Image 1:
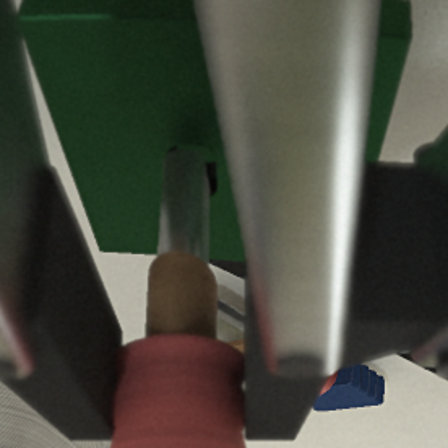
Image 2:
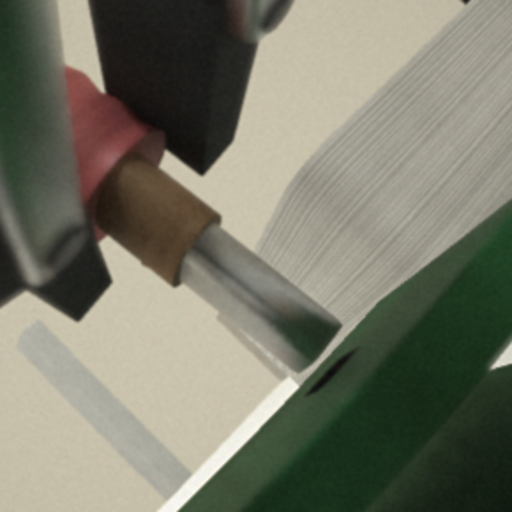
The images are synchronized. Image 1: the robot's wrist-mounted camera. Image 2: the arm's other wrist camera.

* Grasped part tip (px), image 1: (187, 173)
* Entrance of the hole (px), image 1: (192, 172)
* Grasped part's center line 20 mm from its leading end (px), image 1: (183, 281)
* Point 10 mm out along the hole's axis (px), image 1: (185, 221)
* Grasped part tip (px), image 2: (320, 350)
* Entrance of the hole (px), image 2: (331, 372)
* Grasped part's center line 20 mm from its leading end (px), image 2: (198, 254)
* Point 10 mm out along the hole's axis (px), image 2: (277, 320)
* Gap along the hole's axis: 3.3 mm
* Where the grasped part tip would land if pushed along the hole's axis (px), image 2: (338, 368)
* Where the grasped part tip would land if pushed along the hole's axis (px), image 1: (190, 157)
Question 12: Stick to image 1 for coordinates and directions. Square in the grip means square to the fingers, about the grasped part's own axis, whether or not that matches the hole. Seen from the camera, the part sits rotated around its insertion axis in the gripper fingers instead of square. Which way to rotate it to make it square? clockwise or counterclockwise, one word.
clockwise
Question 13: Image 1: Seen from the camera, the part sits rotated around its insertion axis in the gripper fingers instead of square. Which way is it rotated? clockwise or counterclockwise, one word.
counterclockwise
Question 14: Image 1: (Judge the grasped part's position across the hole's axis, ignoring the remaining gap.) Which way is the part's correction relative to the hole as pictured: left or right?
Right
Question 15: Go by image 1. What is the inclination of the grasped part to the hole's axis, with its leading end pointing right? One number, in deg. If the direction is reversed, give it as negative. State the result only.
-6
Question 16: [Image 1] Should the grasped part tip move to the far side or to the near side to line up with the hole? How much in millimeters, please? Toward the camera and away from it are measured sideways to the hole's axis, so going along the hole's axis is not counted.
4.3 mm to the far side
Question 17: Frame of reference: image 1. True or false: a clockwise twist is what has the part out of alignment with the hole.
False
